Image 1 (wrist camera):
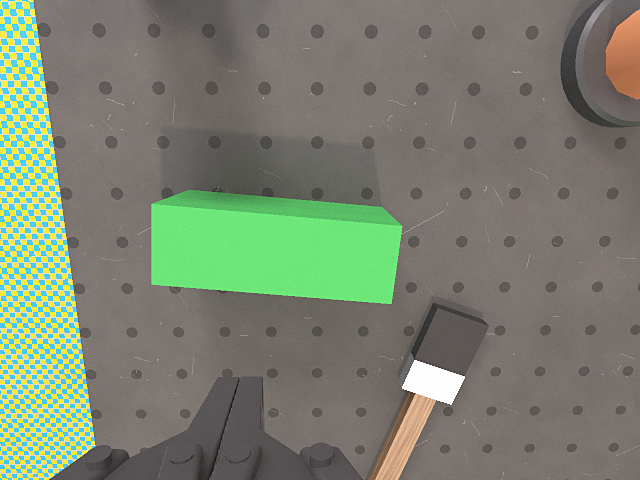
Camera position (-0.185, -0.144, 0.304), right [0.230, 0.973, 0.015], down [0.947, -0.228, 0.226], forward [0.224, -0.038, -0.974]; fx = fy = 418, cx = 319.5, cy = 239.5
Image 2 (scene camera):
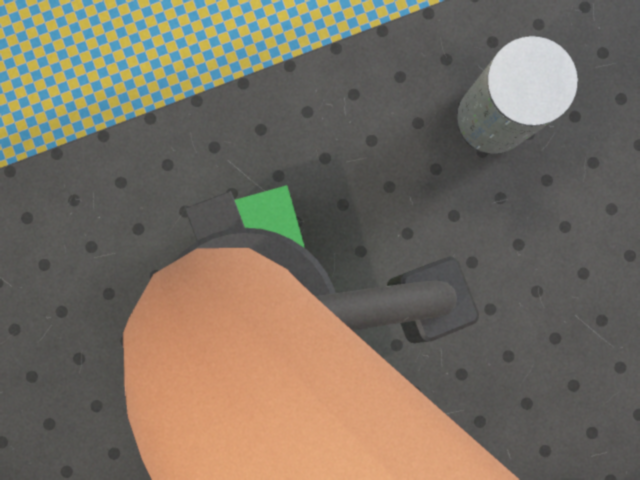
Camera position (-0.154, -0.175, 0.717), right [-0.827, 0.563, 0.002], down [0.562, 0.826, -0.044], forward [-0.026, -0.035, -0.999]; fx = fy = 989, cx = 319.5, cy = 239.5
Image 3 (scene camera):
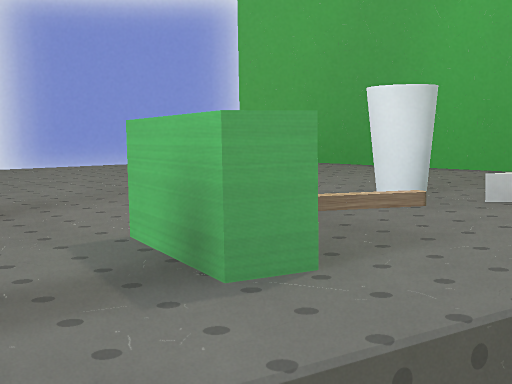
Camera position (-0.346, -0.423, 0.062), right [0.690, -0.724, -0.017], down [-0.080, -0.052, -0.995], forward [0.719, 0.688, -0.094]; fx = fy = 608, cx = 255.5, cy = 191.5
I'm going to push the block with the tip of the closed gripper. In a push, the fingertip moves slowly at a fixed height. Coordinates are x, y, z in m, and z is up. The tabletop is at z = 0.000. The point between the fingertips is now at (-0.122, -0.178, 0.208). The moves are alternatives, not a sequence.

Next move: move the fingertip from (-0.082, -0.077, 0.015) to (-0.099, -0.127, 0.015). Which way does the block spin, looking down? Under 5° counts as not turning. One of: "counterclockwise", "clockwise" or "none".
none

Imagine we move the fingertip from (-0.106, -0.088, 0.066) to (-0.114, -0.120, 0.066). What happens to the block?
It slides along with almost no turn.

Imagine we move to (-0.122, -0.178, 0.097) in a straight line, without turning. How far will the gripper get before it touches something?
All the way

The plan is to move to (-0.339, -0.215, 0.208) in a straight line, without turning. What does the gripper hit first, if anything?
Nothing
